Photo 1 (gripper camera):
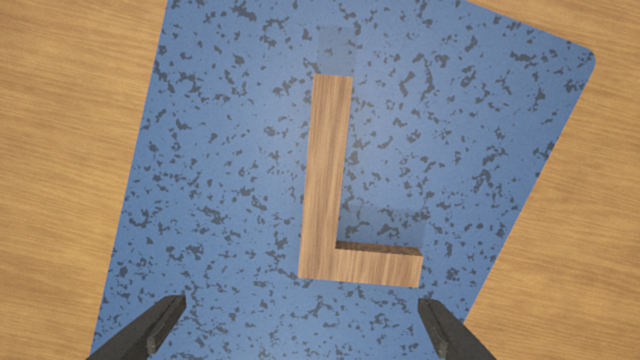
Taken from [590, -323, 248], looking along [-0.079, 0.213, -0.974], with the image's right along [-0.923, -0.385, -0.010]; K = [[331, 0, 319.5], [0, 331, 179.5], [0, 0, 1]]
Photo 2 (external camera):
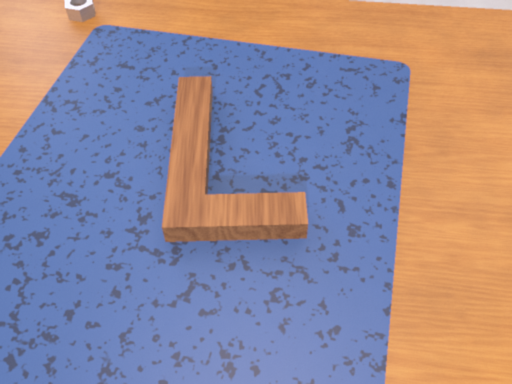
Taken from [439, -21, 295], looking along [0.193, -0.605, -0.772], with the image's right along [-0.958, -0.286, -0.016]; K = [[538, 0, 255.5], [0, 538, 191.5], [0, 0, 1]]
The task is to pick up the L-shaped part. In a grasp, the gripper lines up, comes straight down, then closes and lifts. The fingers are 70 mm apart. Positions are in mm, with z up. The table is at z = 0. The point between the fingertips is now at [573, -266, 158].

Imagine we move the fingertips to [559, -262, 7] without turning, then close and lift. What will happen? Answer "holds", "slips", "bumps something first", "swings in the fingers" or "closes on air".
holds

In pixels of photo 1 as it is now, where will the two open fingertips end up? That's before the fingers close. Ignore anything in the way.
[283, 195] and [375, 196]

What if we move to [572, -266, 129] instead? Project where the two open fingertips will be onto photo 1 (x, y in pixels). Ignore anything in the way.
[220, 258] and [400, 260]

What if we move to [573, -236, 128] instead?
[194, 318] and [363, 321]
